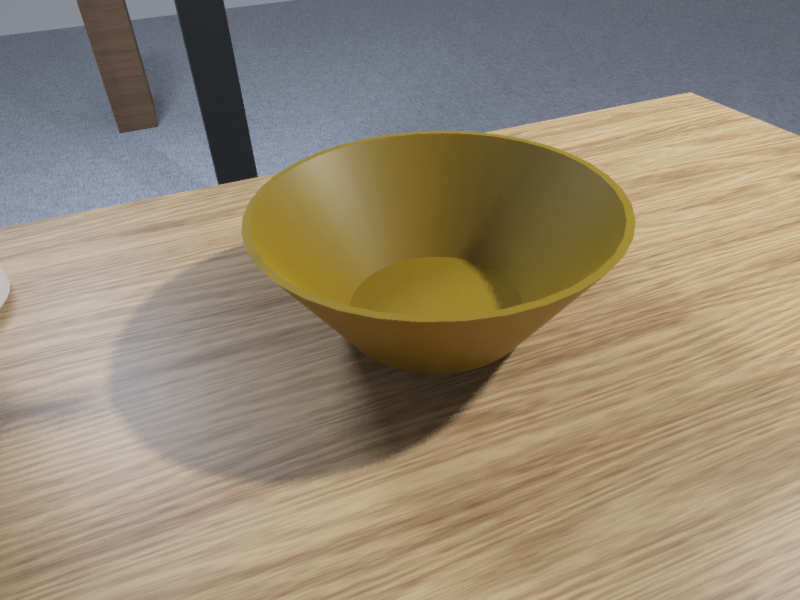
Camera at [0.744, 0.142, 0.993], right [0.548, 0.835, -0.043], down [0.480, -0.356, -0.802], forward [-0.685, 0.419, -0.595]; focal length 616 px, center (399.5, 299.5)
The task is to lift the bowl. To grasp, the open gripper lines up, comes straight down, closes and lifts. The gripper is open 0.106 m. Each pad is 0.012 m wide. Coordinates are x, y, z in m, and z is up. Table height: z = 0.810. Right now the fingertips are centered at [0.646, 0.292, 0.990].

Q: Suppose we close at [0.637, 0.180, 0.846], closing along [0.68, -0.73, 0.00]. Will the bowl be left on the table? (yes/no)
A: yes
